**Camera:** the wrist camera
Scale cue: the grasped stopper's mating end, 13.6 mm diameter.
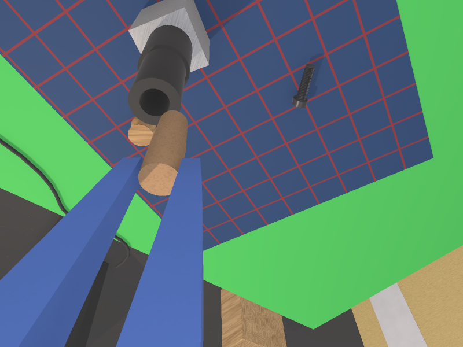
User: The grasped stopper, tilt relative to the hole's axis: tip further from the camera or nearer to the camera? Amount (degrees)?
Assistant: Nearer, 2°
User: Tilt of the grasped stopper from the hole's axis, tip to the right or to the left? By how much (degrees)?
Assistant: Right, 2°
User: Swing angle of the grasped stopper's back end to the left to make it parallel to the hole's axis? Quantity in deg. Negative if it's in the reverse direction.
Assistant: -2
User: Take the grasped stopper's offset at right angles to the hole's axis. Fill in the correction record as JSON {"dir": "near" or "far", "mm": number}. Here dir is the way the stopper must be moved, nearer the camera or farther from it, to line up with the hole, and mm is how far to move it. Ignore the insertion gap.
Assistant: {"dir": "far", "mm": 3.5}
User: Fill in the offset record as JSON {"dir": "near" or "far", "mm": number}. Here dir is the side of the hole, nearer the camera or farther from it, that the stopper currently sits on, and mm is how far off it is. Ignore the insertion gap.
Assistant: {"dir": "near", "mm": 3.5}
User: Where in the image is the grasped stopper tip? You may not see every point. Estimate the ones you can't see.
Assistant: (174, 122)
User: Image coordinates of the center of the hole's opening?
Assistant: (154, 102)
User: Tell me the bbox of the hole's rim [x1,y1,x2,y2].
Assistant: [139, 88, 169, 116]
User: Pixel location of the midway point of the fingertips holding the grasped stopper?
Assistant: (163, 165)
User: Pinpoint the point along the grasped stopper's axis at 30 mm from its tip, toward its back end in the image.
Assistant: (163, 166)
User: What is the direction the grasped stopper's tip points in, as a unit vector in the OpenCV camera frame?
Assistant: [0.00, -0.63, 0.78]
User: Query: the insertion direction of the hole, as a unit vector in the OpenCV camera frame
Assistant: [-0.04, -0.61, 0.79]
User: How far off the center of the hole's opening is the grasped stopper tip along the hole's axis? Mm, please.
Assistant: 19.1 mm
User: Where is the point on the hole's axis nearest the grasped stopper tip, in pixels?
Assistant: (148, 123)
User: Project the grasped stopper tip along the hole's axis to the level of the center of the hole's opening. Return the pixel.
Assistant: (177, 101)
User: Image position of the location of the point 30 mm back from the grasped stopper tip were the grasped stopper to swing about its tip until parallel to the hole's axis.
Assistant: (166, 165)
